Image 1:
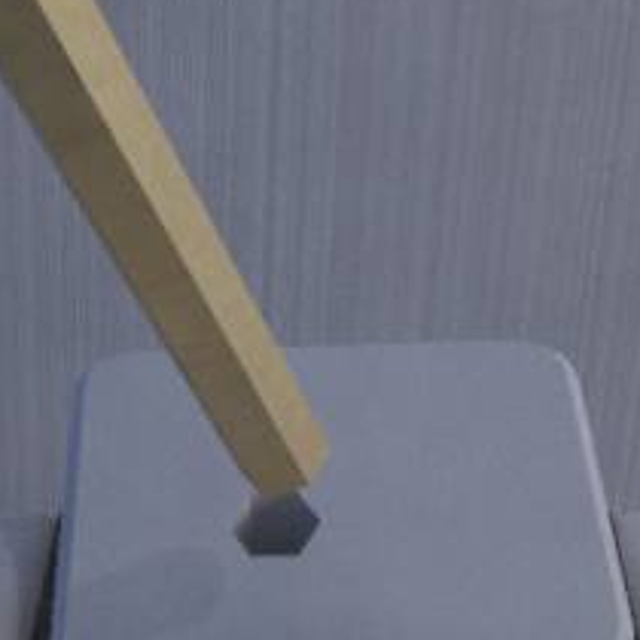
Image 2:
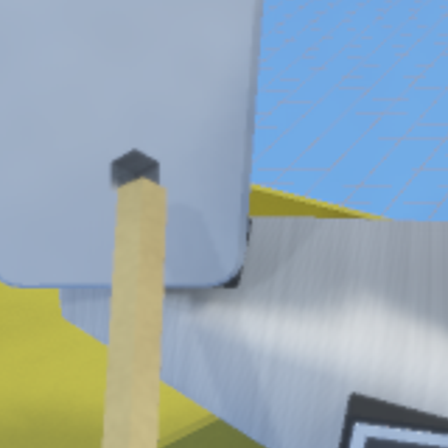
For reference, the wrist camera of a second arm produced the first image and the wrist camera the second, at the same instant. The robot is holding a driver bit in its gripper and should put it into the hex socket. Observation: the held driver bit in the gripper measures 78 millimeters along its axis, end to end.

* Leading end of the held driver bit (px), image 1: (288, 464)
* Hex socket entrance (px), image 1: (274, 523)
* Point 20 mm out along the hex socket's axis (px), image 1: (265, 299)
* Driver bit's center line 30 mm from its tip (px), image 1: (61, 65)
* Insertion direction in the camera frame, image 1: [-0.01, 0.65, 0.76]
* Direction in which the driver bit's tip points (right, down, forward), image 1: [0.34, 0.63, 0.70]
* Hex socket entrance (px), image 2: (134, 176)
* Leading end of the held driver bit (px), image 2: (142, 195)
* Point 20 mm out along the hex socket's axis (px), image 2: (136, 267)
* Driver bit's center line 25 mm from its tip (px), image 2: (132, 391)
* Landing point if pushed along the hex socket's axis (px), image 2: (141, 167)
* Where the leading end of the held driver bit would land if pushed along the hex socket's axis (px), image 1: (289, 531)
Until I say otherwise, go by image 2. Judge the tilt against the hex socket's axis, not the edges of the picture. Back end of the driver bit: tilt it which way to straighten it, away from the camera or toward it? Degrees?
Toward the camera, 20°
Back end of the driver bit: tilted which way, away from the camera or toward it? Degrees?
Away from the camera, 20°
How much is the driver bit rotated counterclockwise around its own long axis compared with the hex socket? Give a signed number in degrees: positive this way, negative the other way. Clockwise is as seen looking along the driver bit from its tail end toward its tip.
0
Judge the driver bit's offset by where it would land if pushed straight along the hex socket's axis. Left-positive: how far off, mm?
-0.8 mm
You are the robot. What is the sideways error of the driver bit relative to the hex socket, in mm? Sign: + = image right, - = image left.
+0.8 mm
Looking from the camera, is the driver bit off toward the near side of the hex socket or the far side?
Near side
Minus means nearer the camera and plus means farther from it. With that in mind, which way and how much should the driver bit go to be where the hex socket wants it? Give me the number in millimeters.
+1.0 mm
